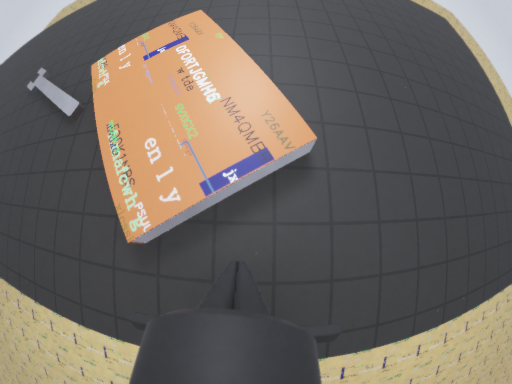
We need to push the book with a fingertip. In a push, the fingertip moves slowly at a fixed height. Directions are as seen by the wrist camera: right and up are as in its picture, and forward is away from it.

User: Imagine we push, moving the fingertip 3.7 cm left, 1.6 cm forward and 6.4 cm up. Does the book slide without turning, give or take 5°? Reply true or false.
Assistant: true
